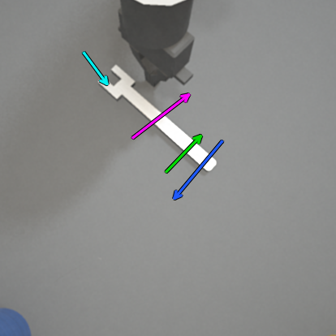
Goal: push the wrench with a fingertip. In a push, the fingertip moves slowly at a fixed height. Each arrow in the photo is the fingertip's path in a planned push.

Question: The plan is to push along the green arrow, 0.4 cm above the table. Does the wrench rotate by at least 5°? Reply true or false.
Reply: true
